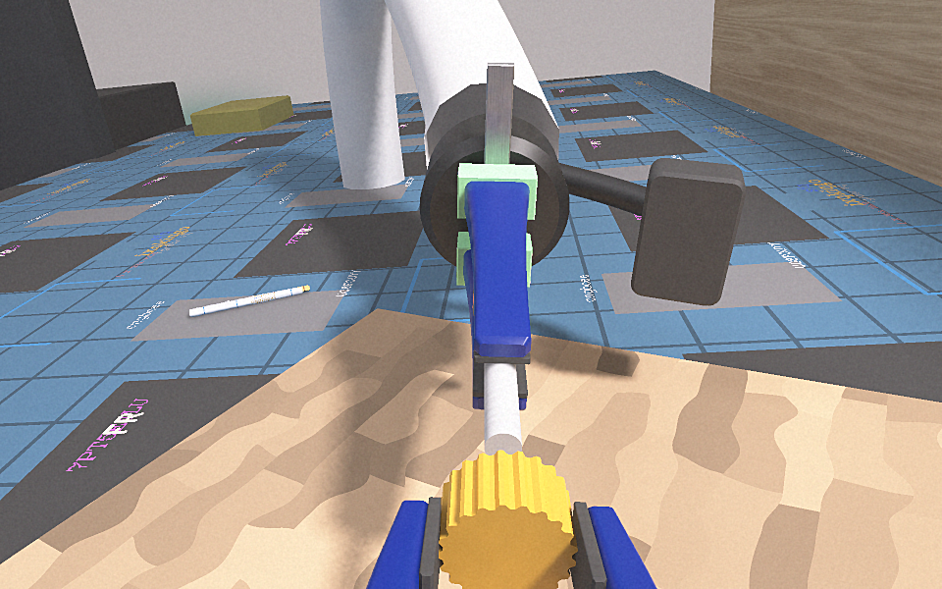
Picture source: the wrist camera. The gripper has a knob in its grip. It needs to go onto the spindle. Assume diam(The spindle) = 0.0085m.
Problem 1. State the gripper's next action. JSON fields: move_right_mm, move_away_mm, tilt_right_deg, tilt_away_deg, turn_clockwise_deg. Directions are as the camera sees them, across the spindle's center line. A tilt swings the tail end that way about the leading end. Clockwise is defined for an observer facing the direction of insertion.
{"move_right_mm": 0.1, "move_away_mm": 0.0, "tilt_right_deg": 0, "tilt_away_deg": 0, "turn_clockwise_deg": 0}
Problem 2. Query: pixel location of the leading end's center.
(504,499)
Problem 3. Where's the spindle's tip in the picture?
(503,448)
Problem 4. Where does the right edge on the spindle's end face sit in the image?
(522,447)
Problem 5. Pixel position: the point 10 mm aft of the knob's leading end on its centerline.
(506,539)
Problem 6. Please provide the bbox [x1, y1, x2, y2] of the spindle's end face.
[484, 433, 522, 462]
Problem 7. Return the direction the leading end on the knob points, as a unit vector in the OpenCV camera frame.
[0.03, -0.47, 0.88]
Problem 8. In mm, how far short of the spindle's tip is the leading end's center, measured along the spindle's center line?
15 mm
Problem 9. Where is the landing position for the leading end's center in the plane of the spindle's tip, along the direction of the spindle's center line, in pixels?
(502,448)
